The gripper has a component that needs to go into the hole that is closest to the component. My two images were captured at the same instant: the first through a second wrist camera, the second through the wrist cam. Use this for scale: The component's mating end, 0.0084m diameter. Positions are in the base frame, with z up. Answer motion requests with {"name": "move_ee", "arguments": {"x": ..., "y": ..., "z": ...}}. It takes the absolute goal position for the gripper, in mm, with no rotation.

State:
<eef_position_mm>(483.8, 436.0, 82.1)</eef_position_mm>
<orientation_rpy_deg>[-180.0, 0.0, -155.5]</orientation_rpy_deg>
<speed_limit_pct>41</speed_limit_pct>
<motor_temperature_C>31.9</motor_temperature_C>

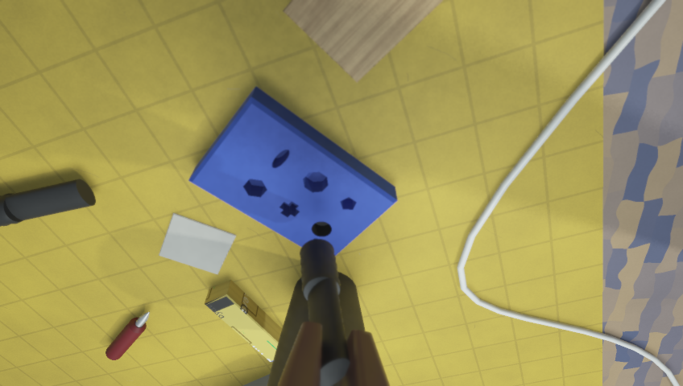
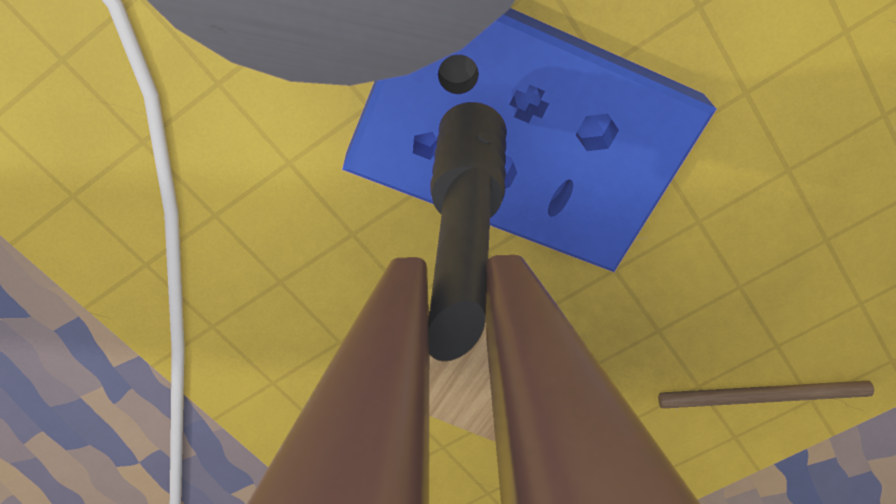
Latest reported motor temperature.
31.9 C
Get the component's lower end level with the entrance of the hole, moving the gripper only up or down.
{"name": "move_ee", "arguments": {"x": 483.8, "y": 436.0, "z": 68.4}}
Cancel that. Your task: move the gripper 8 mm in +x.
{"name": "move_ee", "arguments": {"x": 491.8, "y": 436.0, "z": 82.1}}
